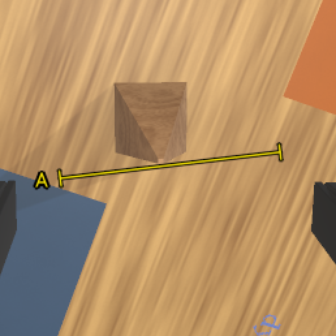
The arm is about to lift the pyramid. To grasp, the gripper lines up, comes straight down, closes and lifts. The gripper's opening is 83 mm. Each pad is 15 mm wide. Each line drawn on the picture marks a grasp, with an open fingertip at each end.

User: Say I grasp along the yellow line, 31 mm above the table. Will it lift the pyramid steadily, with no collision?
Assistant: Yes.
